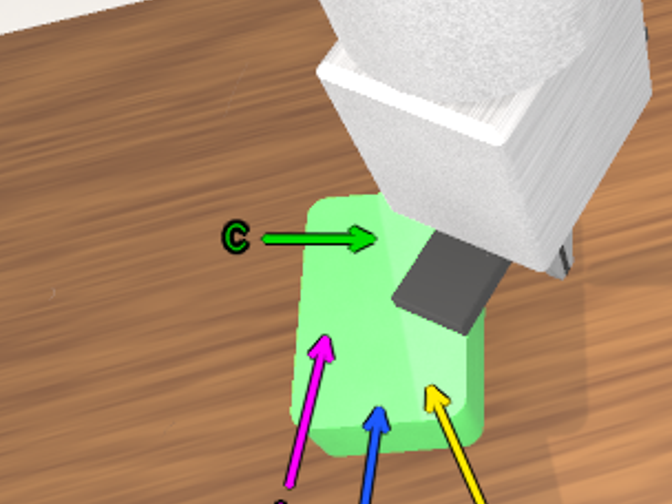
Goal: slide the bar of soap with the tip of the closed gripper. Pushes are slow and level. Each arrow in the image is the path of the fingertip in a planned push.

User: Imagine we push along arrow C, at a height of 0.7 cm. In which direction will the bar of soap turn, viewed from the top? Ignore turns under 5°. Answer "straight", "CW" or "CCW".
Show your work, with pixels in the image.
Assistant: The push goes from (266, 238) to (370, 239).
In the image, it goes mostly right.
The center of mass is at (394, 320). Projected to the push's height, it's at (399, 328).
The push's line passes above the center of mass.
Pushing right, above the center of mass, turns it clockwise.
Answer: CW
